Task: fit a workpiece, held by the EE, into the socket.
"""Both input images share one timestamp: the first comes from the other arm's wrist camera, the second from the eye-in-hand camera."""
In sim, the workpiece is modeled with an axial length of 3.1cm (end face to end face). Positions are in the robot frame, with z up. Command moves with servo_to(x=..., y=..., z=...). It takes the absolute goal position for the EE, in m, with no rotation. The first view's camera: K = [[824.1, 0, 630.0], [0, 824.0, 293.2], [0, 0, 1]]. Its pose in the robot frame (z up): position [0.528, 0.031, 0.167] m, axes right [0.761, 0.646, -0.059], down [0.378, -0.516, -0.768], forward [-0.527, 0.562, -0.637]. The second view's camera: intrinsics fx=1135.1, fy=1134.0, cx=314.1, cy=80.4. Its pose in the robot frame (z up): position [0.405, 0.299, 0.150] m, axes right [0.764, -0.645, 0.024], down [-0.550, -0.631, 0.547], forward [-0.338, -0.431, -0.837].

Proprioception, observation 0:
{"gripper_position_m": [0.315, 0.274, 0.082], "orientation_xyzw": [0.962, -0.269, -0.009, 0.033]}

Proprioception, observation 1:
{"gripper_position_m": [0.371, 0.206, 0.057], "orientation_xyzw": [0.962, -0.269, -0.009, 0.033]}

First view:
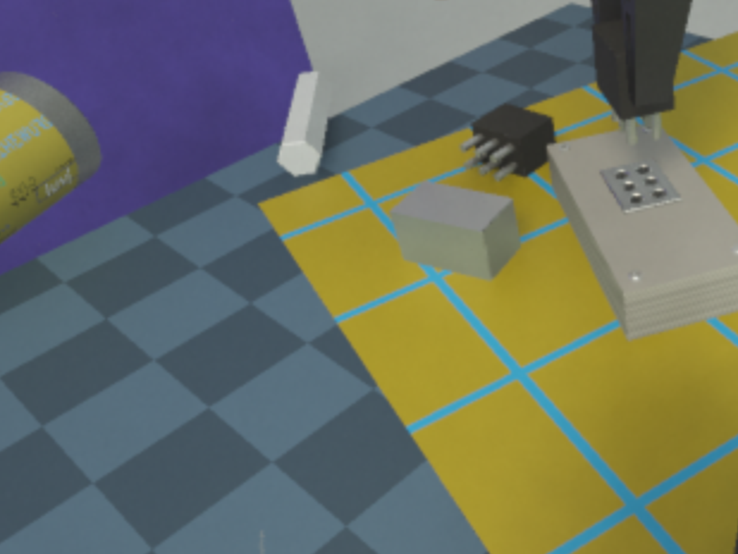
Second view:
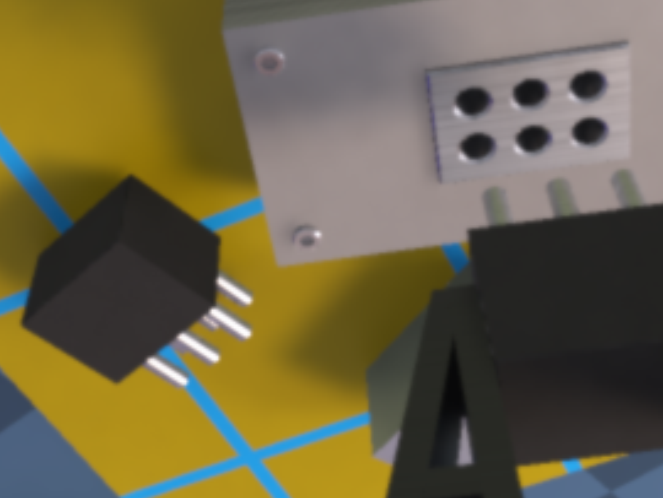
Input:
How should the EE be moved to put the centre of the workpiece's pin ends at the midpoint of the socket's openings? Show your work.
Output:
Now at [0.371, 0.206, 0.057]
Move by [0.000, 0.000, -0.021]
x: 0.371 + 0.000 = 0.371
y: 0.206 + 0.000 = 0.206
z: 0.057 - 0.021 = 0.036
Answer: servo_to(x=0.371, y=0.206, z=0.036)
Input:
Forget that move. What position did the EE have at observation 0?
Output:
[0.315, 0.274, 0.082]
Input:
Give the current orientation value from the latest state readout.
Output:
[0.962, -0.269, -0.009, 0.033]
